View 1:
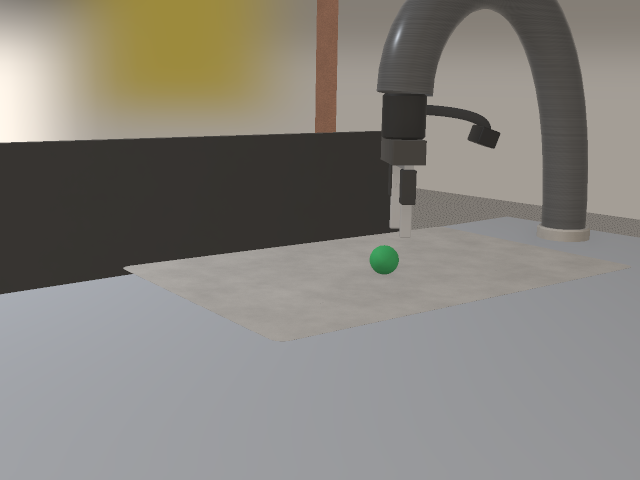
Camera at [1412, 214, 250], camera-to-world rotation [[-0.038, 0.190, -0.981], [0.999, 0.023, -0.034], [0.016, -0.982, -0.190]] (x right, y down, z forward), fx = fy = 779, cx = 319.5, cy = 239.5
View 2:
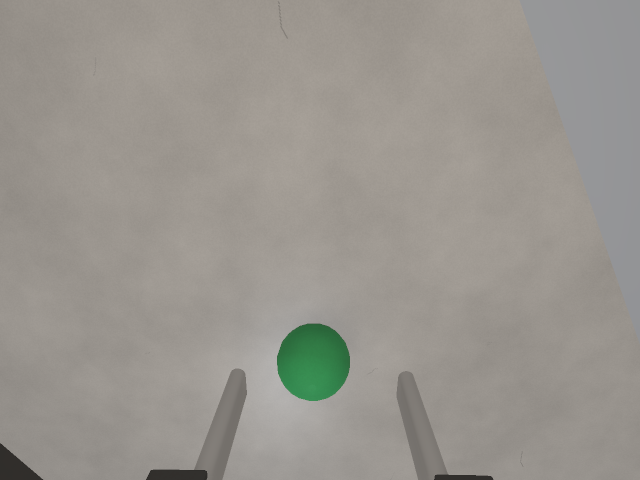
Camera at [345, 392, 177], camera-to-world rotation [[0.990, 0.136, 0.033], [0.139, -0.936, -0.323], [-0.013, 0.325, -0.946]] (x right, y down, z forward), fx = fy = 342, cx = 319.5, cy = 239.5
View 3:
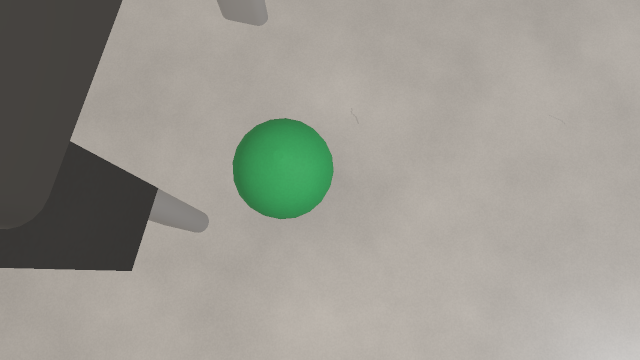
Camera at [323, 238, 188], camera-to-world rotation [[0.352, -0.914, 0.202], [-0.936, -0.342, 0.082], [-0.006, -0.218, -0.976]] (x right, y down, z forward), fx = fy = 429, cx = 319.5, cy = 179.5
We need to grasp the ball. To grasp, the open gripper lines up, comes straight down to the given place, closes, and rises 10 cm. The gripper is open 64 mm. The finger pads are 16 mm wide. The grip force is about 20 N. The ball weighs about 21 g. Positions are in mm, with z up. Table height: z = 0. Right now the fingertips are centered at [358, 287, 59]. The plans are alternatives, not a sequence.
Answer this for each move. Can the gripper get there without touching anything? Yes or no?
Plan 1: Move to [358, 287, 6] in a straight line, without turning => Yes
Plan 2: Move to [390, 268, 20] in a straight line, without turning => No
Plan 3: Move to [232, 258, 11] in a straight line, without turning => Yes
